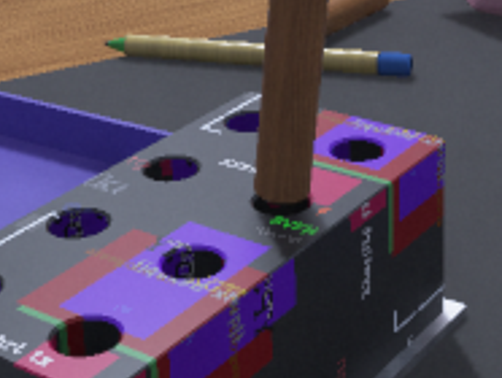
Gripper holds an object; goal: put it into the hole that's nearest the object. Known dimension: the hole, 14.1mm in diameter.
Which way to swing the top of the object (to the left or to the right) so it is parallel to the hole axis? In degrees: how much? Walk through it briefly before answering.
Bottom at (281, 194)
30 mm back along its center line: (291, 81)
If it were straight, that would be at (277, 79)
The difference has a component of 13.9 px to the right
At about 4.28 px/mm, that's 13.9 / 4.28 = 3.2 mm
Its top leans asin(3.2 / 30) = 6° that way, so its bottom points to the left
=> Left, 6°
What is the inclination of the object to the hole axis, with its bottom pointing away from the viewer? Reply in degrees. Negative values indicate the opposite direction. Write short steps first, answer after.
If it were straight, the object would be seen about 63° from end-on
It's seen about 61° from end-on
Its top leans 63 - 61 = 2° toward the viewer, so its bottom points away from the viewer
=> +2
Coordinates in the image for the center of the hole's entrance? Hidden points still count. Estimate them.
(282, 200)
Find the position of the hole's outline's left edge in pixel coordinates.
(253, 201)
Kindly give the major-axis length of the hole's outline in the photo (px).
58 px
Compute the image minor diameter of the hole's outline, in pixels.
27 px
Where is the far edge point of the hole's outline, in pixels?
(281, 187)
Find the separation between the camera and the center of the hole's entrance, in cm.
32.7 cm
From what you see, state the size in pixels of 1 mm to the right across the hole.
4.1
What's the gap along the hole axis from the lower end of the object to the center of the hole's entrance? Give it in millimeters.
2.1 mm
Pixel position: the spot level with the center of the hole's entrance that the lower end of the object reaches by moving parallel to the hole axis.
(281, 202)
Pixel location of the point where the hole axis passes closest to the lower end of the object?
(281, 192)
